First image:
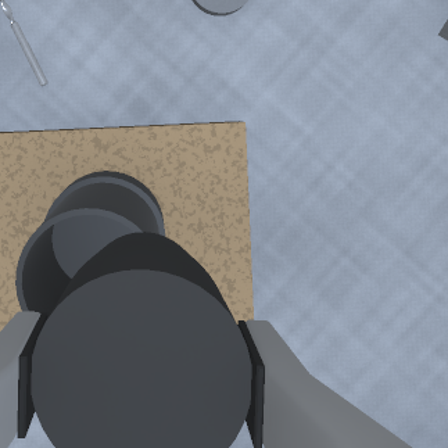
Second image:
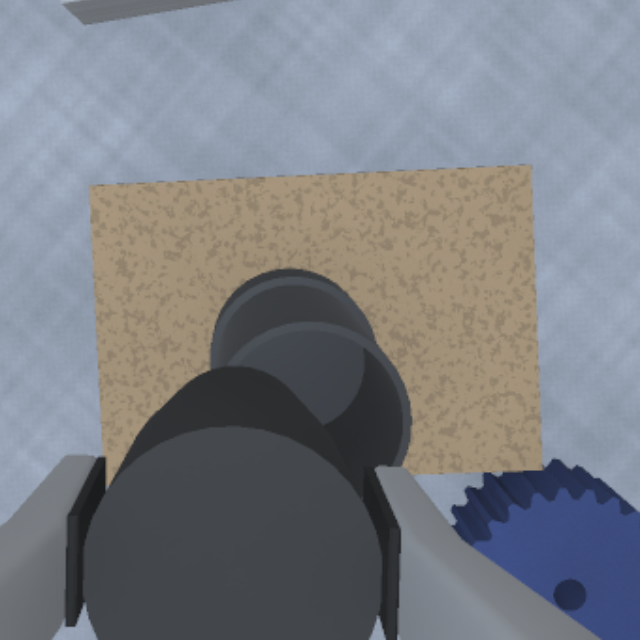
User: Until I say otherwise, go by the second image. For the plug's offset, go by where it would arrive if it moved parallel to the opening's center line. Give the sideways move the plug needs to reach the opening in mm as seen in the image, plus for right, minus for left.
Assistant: +14.0 mm

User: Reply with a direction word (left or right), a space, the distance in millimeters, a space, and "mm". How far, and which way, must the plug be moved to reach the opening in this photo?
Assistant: right 14.0 mm

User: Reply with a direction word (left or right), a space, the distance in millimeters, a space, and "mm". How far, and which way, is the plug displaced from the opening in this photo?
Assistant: left 14.0 mm
